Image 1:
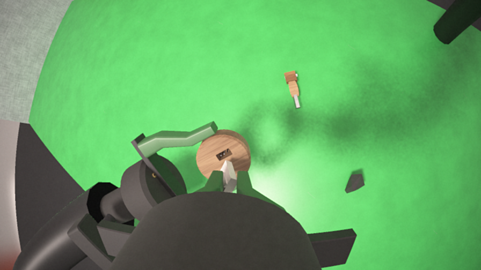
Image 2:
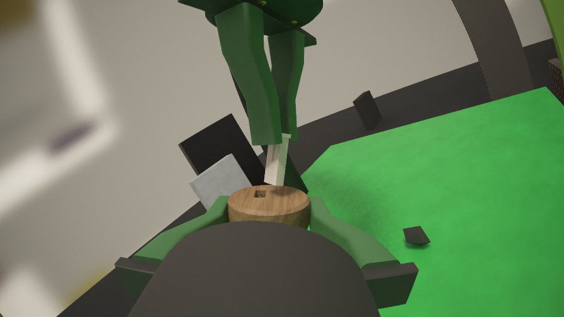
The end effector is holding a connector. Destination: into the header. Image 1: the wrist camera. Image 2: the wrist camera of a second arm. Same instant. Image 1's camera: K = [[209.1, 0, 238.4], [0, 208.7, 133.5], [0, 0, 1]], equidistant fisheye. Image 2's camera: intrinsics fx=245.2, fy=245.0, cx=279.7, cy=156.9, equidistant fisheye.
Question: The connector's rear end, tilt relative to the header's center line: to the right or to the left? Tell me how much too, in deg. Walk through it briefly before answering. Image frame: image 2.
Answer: Leading end at (273, 184)
20 mm back along its center line: (277, 148)
If it were straight, that would be at (273, 148)
The difference has a component of 4.7 px to the right
At about 1.85 px/mm, that's 4.7 / 1.85 = 2.5 mm
Its rear end leans asin(2.5 / 20) = 7° that way, so its leading end points to the left
Answer: 7° right

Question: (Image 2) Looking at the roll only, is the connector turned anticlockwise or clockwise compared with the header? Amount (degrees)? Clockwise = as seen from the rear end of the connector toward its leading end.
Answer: 34° anticlockwise

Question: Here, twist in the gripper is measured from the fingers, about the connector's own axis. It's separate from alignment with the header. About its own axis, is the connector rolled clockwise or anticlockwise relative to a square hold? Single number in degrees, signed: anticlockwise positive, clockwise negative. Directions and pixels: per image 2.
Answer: -26

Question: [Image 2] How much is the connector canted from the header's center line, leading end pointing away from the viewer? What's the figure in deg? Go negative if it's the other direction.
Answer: -8

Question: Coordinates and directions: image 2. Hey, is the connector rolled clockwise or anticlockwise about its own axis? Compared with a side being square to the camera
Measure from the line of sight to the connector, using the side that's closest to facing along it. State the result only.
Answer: Anticlockwise

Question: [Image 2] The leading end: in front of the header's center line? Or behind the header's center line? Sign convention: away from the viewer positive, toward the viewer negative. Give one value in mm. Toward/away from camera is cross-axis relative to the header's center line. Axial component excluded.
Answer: -3.1

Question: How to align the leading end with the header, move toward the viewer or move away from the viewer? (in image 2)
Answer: Away

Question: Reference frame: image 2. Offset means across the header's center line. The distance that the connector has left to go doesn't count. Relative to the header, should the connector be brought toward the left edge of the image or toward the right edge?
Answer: It should be brought toward the left edge.

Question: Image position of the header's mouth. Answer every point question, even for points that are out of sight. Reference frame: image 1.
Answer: (224, 154)

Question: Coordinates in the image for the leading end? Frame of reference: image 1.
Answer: (225, 167)

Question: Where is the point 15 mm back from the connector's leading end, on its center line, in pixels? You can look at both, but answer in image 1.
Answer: (228, 177)

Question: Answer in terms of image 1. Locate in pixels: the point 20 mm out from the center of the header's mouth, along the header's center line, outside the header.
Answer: (221, 166)

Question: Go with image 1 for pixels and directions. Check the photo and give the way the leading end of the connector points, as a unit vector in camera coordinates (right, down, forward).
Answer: [-0.18, -0.34, 0.92]

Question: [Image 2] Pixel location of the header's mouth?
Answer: (260, 193)

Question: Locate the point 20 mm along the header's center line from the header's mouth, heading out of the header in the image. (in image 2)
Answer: (259, 159)

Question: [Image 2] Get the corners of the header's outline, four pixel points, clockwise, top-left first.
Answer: (255, 190), (266, 190), (265, 197), (253, 197)

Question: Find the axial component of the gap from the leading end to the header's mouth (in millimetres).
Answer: 6.5

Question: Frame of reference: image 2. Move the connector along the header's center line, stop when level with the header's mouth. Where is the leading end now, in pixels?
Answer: (273, 195)

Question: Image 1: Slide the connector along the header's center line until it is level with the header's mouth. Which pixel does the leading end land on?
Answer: (226, 163)

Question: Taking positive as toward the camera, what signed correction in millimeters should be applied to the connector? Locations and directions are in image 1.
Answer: +7.5 mm
